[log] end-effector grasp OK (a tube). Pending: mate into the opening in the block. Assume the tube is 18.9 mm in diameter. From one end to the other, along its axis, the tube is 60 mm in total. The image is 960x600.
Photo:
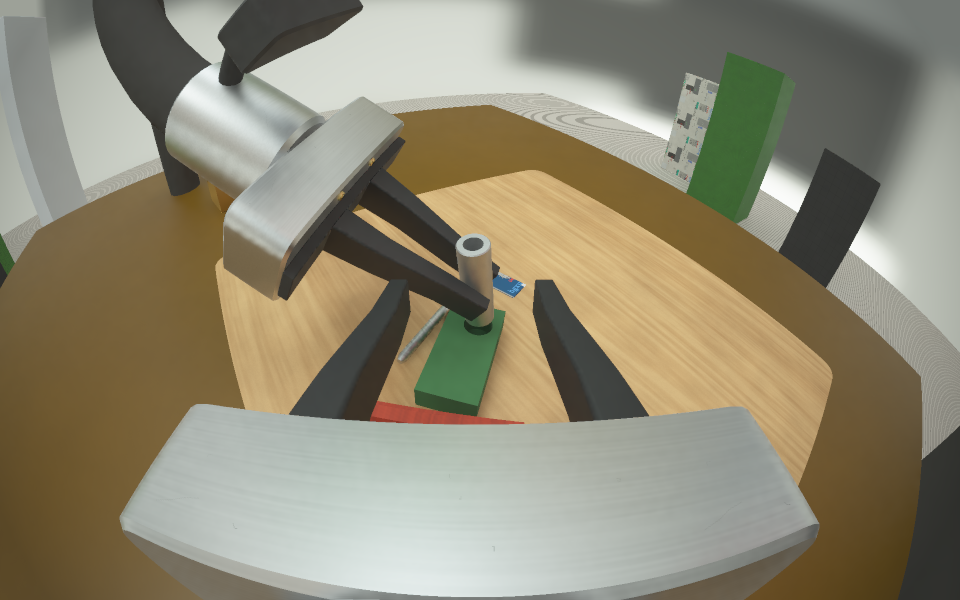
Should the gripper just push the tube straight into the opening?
No. Tilt the tube's tail end 7° to the right and 8° away from the viewer, pivoting on its bottom. Then guide it straight in.
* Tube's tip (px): [479, 315]
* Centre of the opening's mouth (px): [478, 324]
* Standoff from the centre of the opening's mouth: 8.9 mm
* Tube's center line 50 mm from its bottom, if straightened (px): [486, 250]
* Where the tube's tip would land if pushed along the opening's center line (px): [478, 324]
